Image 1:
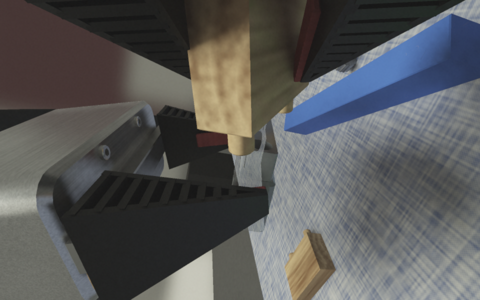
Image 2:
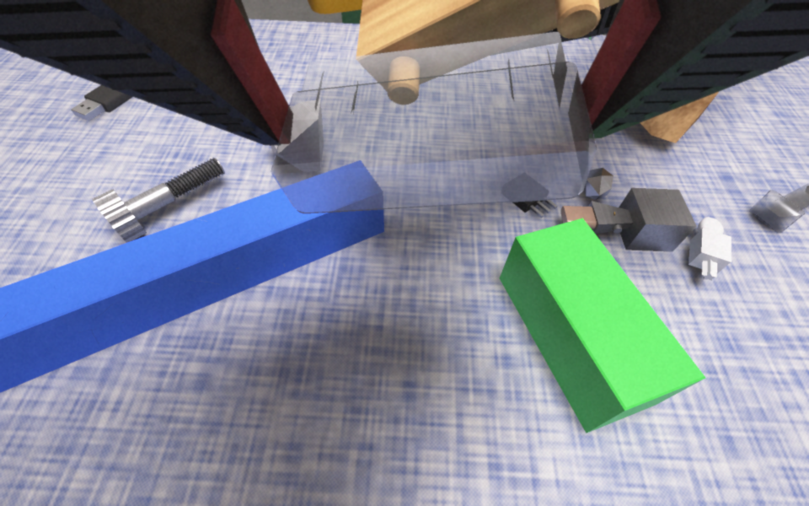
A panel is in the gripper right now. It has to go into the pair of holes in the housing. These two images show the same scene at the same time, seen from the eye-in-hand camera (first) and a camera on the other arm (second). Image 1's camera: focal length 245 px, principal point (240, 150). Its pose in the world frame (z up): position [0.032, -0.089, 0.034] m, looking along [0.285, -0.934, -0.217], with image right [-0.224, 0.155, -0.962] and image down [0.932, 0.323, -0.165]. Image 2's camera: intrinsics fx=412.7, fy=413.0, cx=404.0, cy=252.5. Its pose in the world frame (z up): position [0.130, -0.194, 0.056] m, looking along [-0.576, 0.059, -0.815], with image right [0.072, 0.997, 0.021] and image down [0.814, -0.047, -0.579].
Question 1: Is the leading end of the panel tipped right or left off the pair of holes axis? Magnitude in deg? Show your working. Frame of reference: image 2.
Leading end at (480, 64)
10 mm back along its center line: (479, 28)
If it were straight, that would be at (478, 36)
The difference has a component of 1.3 px right
At about 4.54 px/mm, that's 1.3 / 4.54 = 0.3 mm
Its back end leans asin(0.3 / 10) = 2° that way, so its leading end points left
=> Left, 2°

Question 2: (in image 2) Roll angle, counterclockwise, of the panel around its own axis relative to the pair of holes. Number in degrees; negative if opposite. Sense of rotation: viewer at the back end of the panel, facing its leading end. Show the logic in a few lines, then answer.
Across its leading end, its midline runs from (390, 101) to (599, 16)
Matched to the pair of holes, that would run from (373, 73) to (597, 54)
So it's rolled about 23° clockwise
=> -23

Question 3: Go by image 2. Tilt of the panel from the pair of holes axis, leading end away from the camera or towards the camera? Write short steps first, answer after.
Leading end at (480, 64)
10 mm back along its center line: (479, 28)
If it were straight, that would be at (478, 36)
The difference has a component of 8.1 px towards the camera
At about 4.28 px/mm, that's 8.1 / 4.28 = 1.9 mm
Its back end leans asin(1.9 / 10) = 11° that way, so its leading end points away from the camera
=> Away

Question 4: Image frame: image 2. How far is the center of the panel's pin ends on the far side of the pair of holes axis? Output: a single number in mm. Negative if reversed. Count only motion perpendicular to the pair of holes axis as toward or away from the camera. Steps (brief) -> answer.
Image 2: leading end at (480, 64), pair of holes at (430, 71)
Image 1: leading end at (266, 127), pair of holes at (259, 125)
Let g be the gap along the axis, d the offset away from image 2's camera, and s the offset to the right in image 2
s ≈ 10.5 mm
In image 2 it looks 1.4 mm out along the axis: 0.59 g - 0.8 d + 0.08 s = 1.4
In image 1 it looks -0.4 mm out along the axis: 0.95 g + 0.04 d - 0.31 s = -0.4
Solving: g = 2.9 mm, d = 1.5 mm
=> 1.5

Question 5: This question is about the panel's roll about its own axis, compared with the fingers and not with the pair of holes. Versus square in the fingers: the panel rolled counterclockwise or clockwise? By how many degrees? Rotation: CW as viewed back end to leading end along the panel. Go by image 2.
Clockwise, 23°
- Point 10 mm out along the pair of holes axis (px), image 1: (264, 100)
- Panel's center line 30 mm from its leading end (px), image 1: (267, 34)
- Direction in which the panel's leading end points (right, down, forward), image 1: [0.04, 0.89, 0.45]
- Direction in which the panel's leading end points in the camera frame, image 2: [-0.06, 0.94, -0.32]
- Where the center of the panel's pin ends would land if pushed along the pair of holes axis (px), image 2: (480, 73)
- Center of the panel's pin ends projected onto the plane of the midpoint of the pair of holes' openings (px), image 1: (264, 135)
